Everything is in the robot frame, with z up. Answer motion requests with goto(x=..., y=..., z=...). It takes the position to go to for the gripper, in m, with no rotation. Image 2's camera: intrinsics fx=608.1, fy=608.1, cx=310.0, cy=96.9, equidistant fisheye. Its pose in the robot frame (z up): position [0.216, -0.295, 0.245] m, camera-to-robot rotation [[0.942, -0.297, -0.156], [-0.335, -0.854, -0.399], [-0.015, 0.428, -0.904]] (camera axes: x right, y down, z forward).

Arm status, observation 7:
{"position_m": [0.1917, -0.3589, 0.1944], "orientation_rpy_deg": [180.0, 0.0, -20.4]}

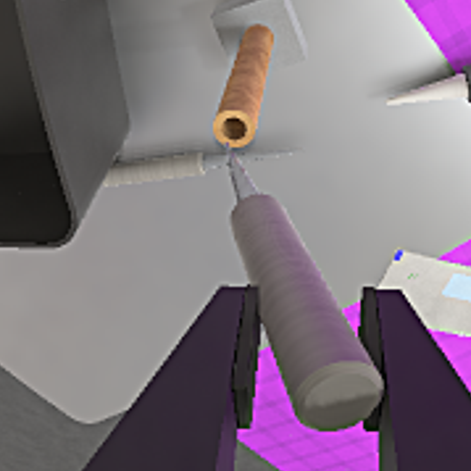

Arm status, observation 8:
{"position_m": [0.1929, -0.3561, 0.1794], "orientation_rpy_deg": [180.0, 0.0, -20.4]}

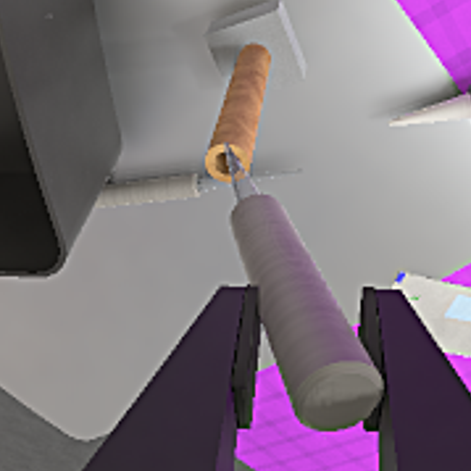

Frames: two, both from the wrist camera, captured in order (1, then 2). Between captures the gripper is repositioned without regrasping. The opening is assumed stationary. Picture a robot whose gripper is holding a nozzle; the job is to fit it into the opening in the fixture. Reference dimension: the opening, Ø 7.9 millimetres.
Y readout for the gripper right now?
-0.3561 m

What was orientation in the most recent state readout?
[180.0, 0.0, -20.4]

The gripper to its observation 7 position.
goto(x=0.1917, y=-0.3589, z=0.1944)
